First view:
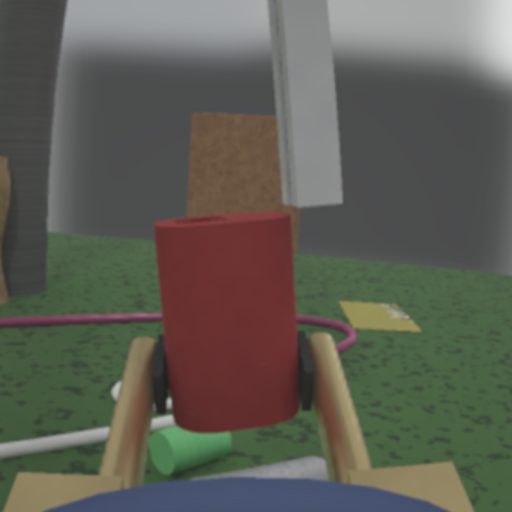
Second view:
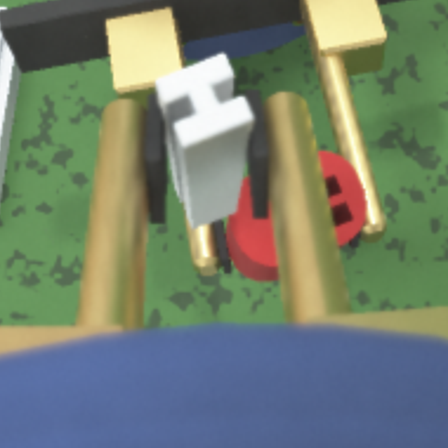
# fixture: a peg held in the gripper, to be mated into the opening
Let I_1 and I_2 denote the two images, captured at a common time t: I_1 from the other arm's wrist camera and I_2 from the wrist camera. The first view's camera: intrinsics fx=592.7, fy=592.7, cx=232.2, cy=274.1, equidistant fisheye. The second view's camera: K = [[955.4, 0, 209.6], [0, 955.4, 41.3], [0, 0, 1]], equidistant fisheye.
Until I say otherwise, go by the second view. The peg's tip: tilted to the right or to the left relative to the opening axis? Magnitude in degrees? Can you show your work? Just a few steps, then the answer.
Tip at [205, 200]
50 mm back along its center line: [204, 140]
If it were straight, that would be at [202, 143]
The difference has a component of 1.8 px to the right
At about 7.18 px/mm, that's 1.8 / 7.18 = 0.3 mm
Its back end leans asin(0.3 / 50) = 0° that way
Answer: 0°
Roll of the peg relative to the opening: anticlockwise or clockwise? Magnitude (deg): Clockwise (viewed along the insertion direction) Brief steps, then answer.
Across its tip, its midline runs from [183, 209] to [226, 191]
Matched to the opening, that would run from [183, 208] to [227, 192]
So it's rolled about 2° anticlockwise
Answer: anticlockwise, 2°
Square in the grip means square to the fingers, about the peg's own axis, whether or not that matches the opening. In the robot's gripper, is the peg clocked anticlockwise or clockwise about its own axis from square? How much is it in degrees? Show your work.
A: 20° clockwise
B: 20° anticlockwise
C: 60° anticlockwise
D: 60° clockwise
Across its tip, its midline runs from [183, 209] to [226, 191]
Square in the fingers, that would run from [182, 201] to [228, 199]
So it's rolled about 20° anticlockwise
Answer: B
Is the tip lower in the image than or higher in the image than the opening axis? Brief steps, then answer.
Tip at [205, 200], opening at [321, 205]
Gap along the axis ≈ 1.8 mm
Pushed straight in, it lands at [205, 201]
Its miss has a component of 4.9 px toward the top of the picture
Scale that way ≈ 5.13 px/mm
Offset = 4.9 / 5.13 = 1.0 mm
Answer: higher
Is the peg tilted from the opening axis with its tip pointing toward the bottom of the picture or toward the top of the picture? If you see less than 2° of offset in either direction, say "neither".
neither
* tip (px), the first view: [312, 205]
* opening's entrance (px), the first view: [199, 219]
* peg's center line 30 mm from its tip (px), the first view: [300, 49]
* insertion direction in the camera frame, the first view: [0.07, 0.98, 0.19]
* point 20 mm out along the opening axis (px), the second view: [334, 188]
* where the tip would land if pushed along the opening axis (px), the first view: [312, 214]
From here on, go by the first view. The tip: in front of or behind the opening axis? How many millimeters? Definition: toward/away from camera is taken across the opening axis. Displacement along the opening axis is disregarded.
in front, 4.1 mm
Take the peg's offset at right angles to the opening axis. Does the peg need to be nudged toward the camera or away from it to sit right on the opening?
Away from it
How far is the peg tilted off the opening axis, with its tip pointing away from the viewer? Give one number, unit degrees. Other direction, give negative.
1
